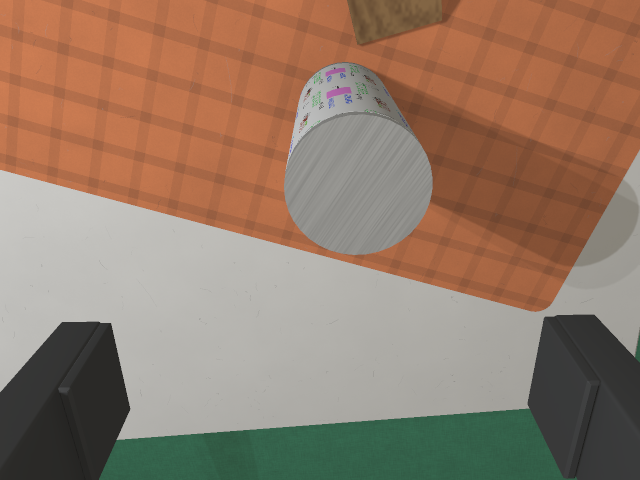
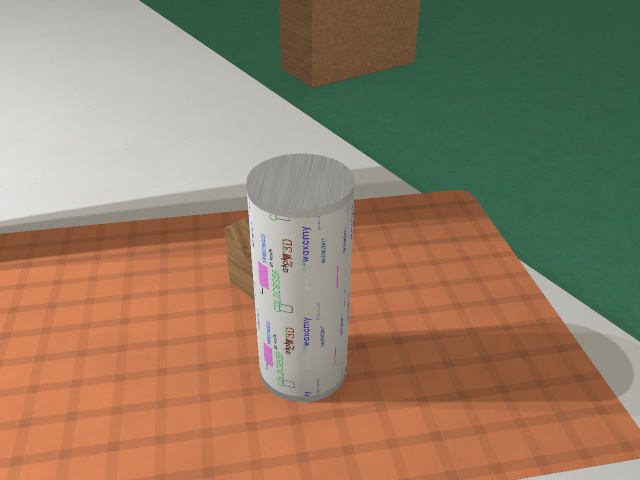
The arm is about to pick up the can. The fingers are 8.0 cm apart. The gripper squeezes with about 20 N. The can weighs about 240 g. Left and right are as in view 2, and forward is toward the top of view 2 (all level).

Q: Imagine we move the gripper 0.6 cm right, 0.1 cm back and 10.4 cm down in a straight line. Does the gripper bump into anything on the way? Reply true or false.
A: false
